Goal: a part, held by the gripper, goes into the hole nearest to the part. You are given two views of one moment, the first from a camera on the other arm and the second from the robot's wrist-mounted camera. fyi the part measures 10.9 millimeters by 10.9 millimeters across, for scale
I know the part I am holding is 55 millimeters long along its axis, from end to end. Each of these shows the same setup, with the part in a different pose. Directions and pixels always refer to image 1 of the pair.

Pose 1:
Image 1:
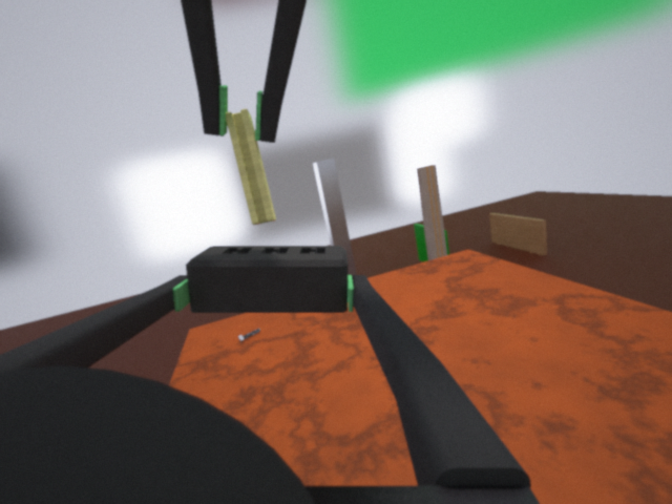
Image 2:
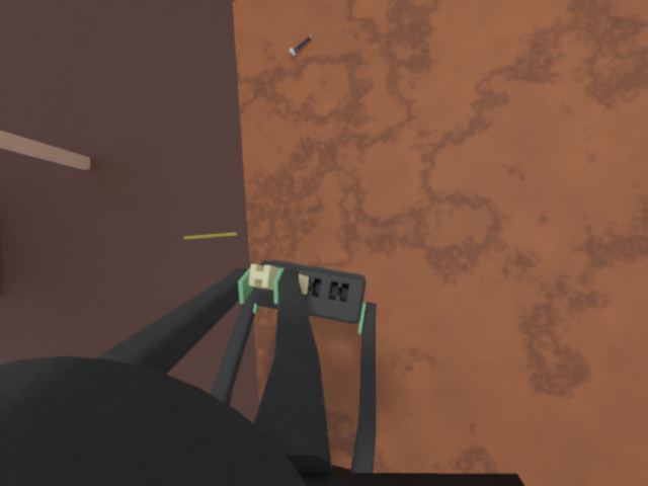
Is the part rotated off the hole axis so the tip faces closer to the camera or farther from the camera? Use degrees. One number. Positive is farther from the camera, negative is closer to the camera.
-10.5
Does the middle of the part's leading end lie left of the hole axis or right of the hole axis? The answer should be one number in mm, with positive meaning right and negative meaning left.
-5
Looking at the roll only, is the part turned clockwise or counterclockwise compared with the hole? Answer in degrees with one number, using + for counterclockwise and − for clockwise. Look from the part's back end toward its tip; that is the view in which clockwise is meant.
5.2
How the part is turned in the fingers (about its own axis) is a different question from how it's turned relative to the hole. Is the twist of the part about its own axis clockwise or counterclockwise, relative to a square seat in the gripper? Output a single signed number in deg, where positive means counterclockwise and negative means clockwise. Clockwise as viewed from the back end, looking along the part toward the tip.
-6.6
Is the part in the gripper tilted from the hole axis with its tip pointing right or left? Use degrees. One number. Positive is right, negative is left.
10.7
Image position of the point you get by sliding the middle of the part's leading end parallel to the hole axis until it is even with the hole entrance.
(266, 249)

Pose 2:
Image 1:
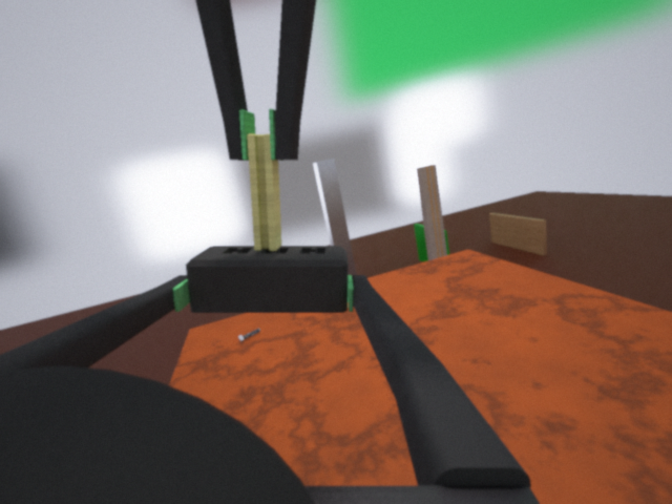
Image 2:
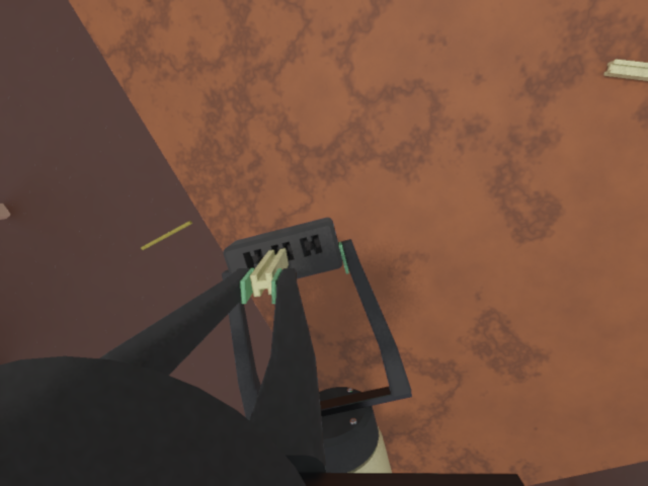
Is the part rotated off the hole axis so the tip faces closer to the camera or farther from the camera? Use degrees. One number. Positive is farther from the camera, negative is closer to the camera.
0.0
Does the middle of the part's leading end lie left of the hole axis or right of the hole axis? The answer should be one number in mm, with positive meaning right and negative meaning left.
-3
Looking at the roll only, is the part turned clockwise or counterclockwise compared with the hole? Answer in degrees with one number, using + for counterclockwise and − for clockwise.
-6.0
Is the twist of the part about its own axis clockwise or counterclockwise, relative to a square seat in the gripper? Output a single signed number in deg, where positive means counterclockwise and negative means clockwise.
8.2
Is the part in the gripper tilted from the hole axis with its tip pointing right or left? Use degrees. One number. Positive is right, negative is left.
0.0
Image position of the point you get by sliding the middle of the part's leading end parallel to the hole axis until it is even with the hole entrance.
(268, 251)
